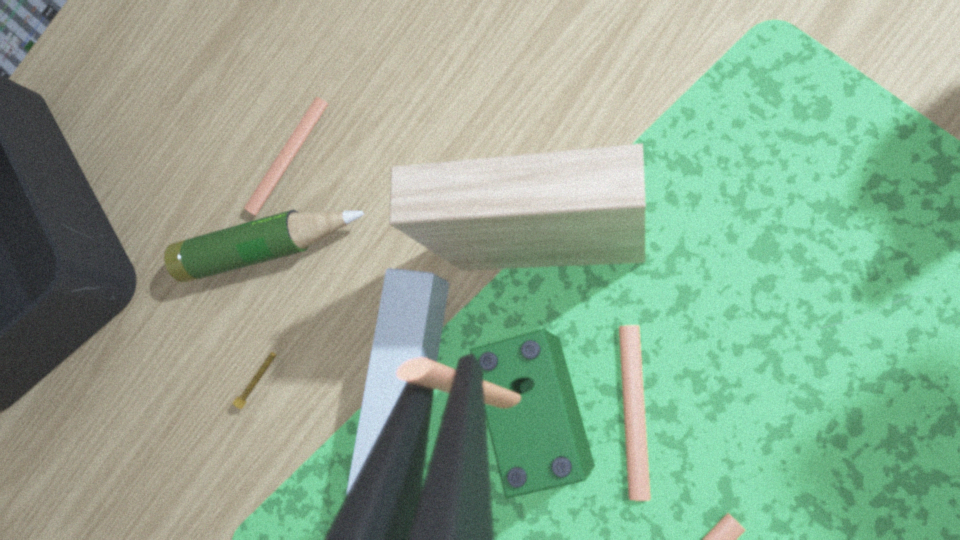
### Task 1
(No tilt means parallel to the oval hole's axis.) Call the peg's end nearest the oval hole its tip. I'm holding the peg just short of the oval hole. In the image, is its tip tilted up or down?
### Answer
Down
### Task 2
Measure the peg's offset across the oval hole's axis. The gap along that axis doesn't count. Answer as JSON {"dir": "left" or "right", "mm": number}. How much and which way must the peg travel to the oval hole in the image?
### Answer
{"dir": "left", "mm": 1.2}
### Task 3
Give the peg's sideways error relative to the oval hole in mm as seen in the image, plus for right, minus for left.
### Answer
+1.2 mm
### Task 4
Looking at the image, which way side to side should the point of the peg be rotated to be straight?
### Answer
Left
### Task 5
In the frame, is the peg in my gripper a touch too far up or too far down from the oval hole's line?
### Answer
down
